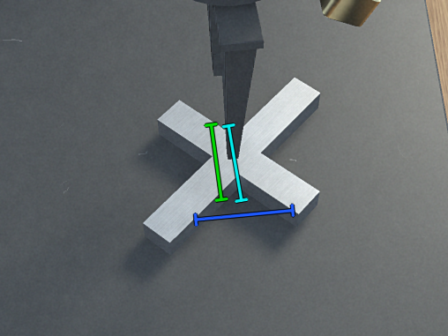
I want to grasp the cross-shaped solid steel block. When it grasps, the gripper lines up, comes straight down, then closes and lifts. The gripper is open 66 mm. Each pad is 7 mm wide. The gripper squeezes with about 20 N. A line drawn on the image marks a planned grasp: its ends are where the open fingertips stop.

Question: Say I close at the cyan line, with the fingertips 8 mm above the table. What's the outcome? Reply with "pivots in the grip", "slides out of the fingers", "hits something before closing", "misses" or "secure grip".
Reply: secure grip
